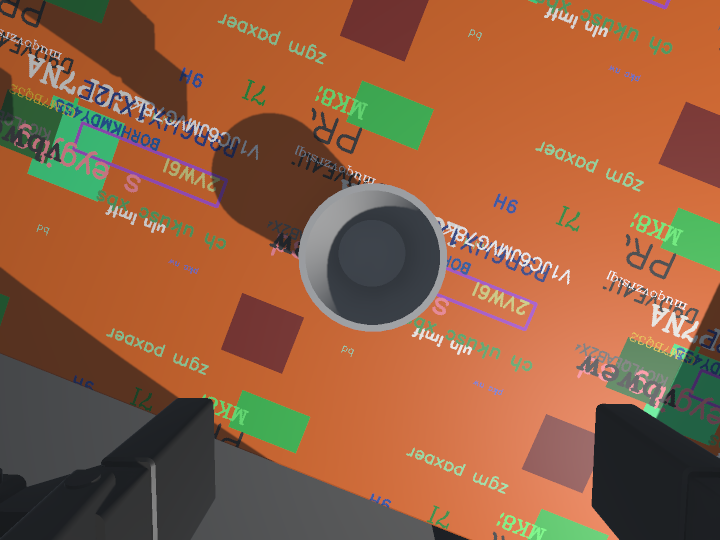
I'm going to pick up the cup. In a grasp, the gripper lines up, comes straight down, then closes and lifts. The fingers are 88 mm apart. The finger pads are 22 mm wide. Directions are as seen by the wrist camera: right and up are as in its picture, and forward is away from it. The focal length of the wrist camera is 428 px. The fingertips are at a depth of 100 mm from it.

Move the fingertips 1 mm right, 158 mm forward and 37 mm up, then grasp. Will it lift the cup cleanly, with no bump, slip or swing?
Yes.
